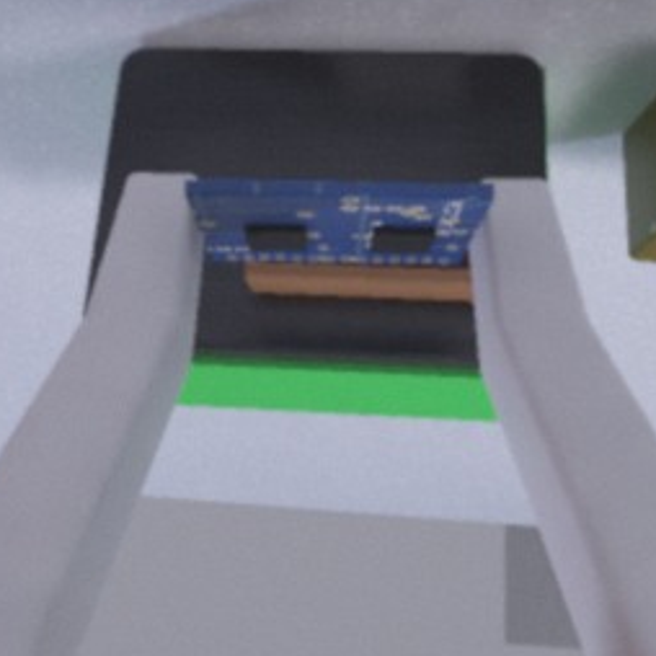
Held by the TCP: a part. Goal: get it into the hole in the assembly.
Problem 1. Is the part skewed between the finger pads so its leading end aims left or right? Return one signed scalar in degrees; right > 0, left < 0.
0.0

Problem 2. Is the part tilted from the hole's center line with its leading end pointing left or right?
Left

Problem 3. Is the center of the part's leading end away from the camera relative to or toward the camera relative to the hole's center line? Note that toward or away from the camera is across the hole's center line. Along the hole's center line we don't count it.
Toward

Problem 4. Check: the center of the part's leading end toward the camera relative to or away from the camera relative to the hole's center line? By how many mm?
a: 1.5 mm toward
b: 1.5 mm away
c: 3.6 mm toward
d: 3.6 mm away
c

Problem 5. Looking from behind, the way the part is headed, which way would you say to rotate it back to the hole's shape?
Clockwise.

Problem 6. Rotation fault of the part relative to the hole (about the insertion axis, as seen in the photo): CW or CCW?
CCW

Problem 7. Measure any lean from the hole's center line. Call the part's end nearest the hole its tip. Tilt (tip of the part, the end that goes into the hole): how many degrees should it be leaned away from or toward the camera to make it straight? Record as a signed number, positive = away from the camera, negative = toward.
-6.9°

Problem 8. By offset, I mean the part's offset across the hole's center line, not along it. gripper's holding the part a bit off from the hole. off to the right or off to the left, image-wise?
to the left

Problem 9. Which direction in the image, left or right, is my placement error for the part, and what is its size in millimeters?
Left, 5.3 mm

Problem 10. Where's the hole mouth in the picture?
(376, 256)

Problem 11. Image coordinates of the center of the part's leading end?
(335, 256)

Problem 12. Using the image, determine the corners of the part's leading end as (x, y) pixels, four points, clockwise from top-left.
(213, 248), (457, 252), (457, 264), (213, 260)

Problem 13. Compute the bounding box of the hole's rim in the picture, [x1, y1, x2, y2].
[259, 242, 494, 271]

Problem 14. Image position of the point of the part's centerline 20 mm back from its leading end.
(337, 216)

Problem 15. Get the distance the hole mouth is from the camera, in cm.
15.3 cm

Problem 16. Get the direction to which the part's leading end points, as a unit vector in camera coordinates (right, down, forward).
[0.02, 0.29, 0.96]

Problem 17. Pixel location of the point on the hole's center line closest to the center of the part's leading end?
(373, 224)

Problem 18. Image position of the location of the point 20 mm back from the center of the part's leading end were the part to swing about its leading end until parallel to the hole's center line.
(324, 196)

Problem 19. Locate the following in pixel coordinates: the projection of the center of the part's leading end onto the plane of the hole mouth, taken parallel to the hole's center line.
(340, 286)
